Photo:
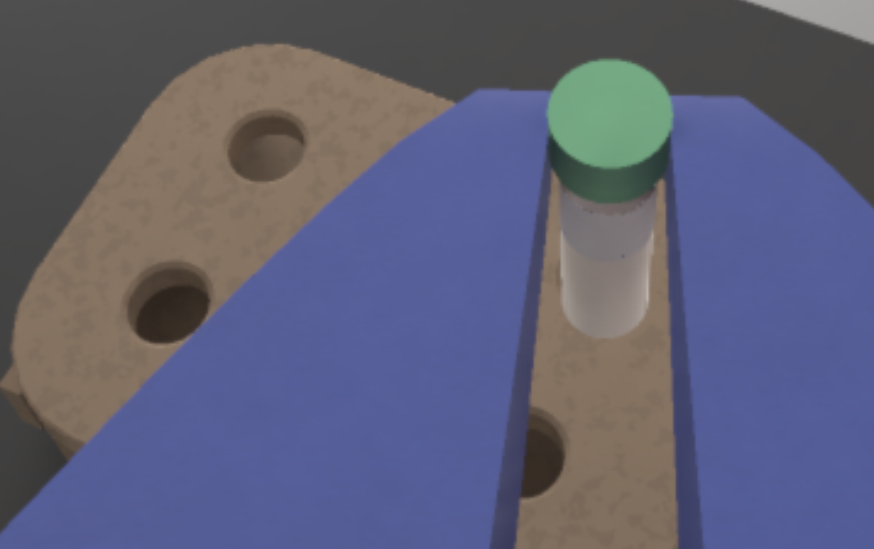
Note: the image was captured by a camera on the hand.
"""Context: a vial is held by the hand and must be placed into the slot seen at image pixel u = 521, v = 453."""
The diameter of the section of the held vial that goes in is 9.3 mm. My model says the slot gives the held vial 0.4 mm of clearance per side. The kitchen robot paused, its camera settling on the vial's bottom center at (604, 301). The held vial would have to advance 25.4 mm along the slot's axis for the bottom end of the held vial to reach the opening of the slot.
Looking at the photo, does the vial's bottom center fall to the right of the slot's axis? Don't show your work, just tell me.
Yes
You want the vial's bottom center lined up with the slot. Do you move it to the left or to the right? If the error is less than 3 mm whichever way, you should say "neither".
Left
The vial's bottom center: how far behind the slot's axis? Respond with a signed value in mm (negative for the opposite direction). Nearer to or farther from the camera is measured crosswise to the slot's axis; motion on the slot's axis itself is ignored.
6.9
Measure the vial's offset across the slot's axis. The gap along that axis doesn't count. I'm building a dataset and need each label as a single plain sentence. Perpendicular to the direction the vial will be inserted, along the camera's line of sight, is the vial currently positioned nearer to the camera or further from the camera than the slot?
It is positioned further from the camera.
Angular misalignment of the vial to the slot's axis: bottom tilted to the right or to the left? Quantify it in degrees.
0°
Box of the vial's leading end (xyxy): [566, 265, 643, 338]
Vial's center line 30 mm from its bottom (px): (608, 161)
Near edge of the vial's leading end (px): (606, 338)
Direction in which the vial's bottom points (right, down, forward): [-0.01, 0.64, 0.77]
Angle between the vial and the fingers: 54°
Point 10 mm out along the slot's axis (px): (519, 421)
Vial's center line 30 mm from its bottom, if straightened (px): (609, 161)
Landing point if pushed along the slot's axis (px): (602, 393)
